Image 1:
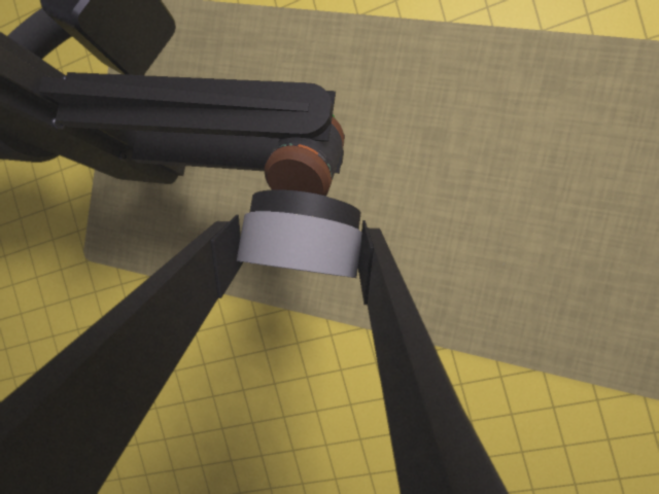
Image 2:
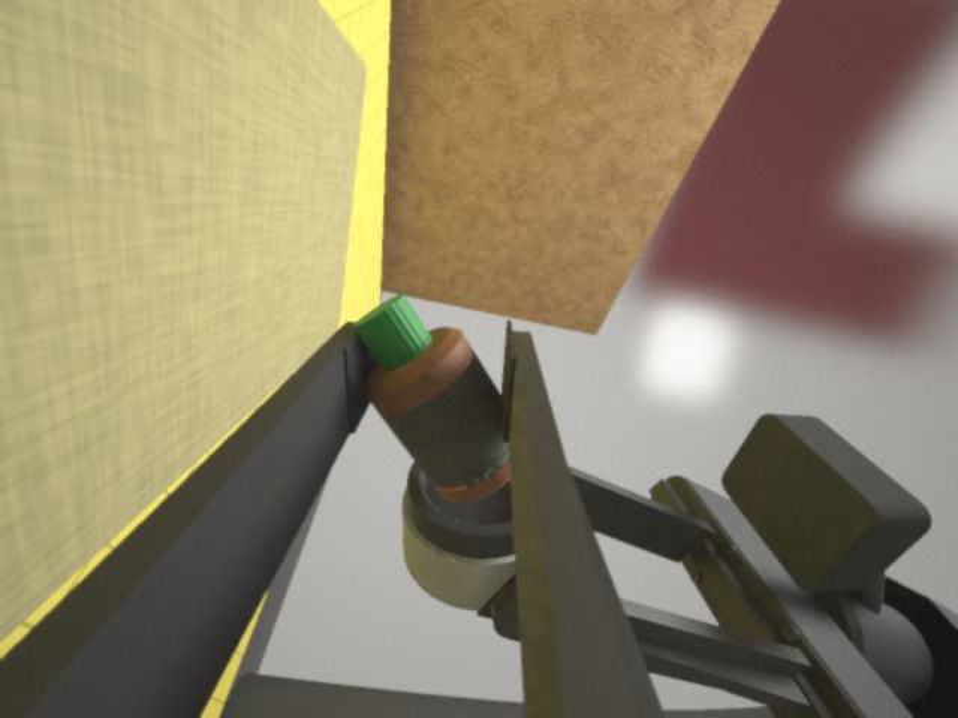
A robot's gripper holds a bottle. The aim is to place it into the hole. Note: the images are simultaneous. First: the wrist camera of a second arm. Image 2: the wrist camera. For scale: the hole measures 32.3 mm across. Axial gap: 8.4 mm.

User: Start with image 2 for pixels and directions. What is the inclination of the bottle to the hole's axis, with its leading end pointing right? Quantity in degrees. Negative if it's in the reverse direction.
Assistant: +33
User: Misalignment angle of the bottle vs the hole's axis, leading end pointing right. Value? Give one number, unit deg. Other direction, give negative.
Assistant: +33
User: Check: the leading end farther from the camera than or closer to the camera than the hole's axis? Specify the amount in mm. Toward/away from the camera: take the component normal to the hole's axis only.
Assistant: closer, 6 mm
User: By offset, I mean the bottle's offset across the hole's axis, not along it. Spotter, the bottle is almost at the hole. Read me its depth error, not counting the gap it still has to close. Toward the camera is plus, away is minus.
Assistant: +6 mm
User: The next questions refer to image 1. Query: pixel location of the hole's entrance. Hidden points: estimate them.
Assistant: (307, 207)
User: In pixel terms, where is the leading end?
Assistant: (295, 184)
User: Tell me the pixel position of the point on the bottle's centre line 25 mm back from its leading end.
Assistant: (311, 147)
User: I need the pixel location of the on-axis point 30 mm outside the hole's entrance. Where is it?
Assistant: (318, 132)
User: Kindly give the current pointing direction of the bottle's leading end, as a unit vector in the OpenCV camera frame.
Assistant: [-0.21, 0.76, -0.61]
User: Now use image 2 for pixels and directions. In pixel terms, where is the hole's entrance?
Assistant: (482, 477)
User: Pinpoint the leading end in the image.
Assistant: (485, 466)
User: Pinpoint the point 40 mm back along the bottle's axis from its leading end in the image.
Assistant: (398, 339)
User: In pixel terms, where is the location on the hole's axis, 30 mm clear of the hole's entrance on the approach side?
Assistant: (489, 380)
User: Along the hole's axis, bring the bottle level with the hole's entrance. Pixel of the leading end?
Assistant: (483, 492)
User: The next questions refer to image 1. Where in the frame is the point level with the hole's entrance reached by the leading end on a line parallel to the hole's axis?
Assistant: (291, 205)
